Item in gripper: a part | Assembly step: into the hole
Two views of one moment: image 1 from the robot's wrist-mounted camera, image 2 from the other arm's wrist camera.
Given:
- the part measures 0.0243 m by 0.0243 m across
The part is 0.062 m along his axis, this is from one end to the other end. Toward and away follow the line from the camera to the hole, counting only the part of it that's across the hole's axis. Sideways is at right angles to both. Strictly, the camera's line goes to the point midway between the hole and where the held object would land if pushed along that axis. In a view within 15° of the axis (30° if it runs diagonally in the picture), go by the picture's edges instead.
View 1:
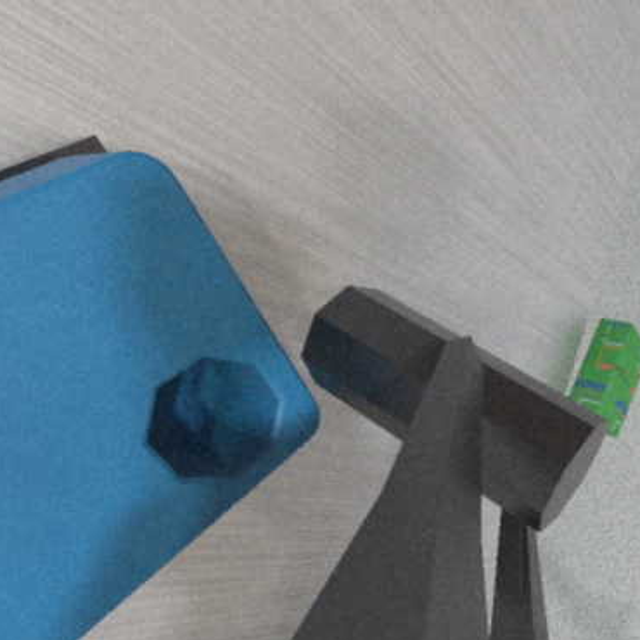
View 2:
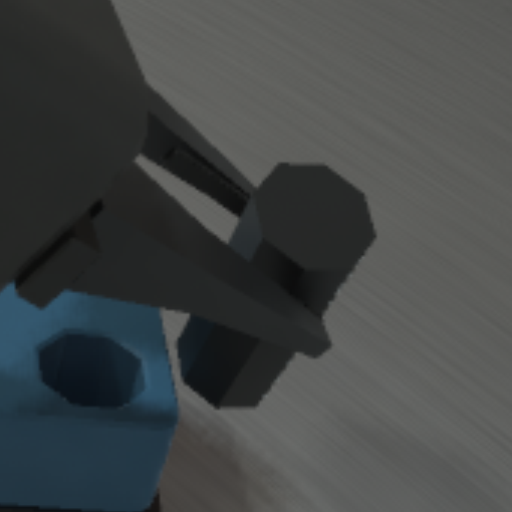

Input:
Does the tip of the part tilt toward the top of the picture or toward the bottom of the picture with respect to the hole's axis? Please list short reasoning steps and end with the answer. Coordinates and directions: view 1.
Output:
Tip at [346, 335]
50 mm back along its center line: [523, 444]
If it were straight, that would be at [517, 377]
The difference has a component of 56.1 px toward the bottom of the picture
At about 5.16 px/mm, that's 56.1 / 5.16 = 10.9 mm
Its back end leans asin(10.9 / 50) = 13° that way, so its tip points toward the top of the picture
Answer: up
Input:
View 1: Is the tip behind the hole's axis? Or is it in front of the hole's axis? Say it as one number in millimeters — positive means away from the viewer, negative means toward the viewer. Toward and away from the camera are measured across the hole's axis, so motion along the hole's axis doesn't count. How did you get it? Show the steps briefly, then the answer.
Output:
View 1: tip at [346, 335], hole at [221, 420]
View 2: tip at [227, 360], hole at [92, 367]
Let g be the gap along the axis, d the offset away from view 1's camera, and s the offset downward in view 1
s ≈ -26.4 mm
In view 1 it looks 12.8 mm out along the axis: 0.49 g + 0.85 d + 0.18 s = 12.8
In view 2 it looks 9.0 mm out along the axis: 0.76 g - 0.42 d - 0.49 s = 9.0
Solving: g = 4.7 mm, d = 17.9 mm
Answer: 17.9
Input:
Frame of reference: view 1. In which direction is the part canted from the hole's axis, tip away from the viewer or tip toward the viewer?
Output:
toward
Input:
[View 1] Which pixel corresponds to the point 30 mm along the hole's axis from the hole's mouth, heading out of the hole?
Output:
[304, 461]
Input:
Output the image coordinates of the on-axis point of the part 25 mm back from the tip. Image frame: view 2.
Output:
[259, 309]
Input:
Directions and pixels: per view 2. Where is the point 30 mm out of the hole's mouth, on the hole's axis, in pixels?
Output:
[117, 264]
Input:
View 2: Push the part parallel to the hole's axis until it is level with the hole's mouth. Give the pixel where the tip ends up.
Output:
[222, 376]
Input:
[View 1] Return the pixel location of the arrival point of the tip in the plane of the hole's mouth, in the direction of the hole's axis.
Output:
[334, 332]
